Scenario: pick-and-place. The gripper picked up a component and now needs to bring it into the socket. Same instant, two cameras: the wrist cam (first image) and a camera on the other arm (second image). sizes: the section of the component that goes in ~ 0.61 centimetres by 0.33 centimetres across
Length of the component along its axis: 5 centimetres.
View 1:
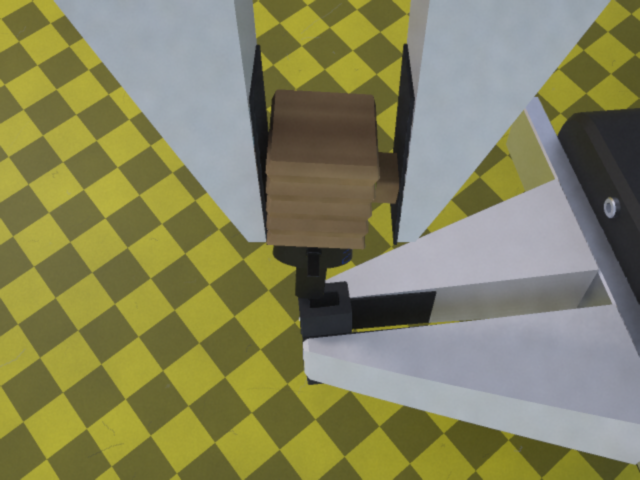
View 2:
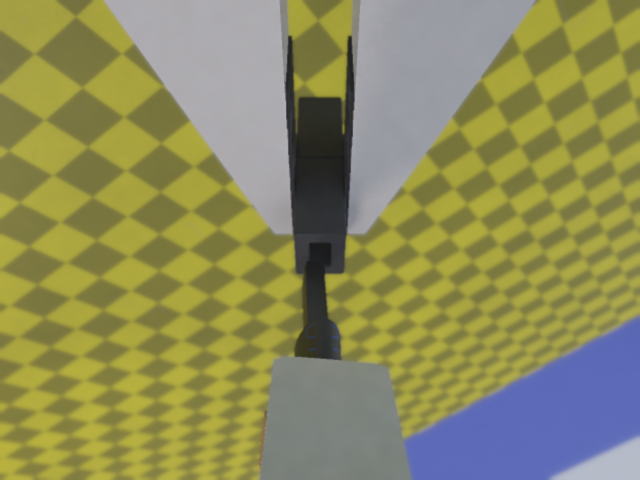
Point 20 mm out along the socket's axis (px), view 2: (320, 368)
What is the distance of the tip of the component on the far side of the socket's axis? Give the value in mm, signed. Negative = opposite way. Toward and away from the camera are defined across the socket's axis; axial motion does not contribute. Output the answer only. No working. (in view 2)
3.1
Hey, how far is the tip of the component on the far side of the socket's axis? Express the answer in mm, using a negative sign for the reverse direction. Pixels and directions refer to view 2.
3.1
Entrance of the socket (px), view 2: (320, 255)
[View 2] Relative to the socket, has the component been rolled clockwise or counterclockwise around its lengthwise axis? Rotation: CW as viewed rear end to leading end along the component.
Clockwise
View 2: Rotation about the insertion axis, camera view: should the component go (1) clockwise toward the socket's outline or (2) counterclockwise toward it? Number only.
2
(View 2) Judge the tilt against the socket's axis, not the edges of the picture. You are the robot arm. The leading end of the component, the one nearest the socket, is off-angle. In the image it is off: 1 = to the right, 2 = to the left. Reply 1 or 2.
2
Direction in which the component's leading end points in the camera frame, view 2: [-0.06, -0.74, 0.67]
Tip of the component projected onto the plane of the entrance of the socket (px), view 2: (312, 266)
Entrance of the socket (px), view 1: (324, 299)
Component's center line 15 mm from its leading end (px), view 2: (317, 346)
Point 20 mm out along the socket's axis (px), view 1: (320, 242)
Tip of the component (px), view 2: (312, 269)
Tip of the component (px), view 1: (308, 294)
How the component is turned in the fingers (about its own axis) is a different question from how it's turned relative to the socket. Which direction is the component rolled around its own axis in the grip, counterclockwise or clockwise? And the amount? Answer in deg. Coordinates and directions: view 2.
Clockwise, 0.2 degrees
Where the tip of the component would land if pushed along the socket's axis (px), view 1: (309, 295)
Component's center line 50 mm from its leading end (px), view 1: (324, 126)
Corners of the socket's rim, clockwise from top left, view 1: (308, 294), (337, 290), (339, 304), (310, 307)
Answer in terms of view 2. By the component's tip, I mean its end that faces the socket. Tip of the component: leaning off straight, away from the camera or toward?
Away
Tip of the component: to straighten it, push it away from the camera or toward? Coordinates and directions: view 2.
Toward
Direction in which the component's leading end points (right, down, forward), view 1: [-0.06, 0.58, 0.81]
